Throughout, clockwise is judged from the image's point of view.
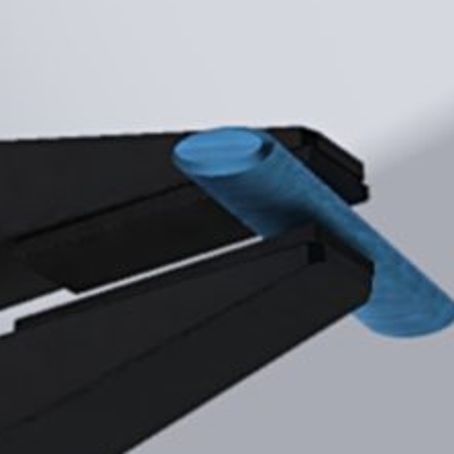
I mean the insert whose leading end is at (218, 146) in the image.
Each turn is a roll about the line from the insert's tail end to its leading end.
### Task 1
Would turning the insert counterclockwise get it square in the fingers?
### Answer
Yes

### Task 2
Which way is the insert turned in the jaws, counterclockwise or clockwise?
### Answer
Clockwise
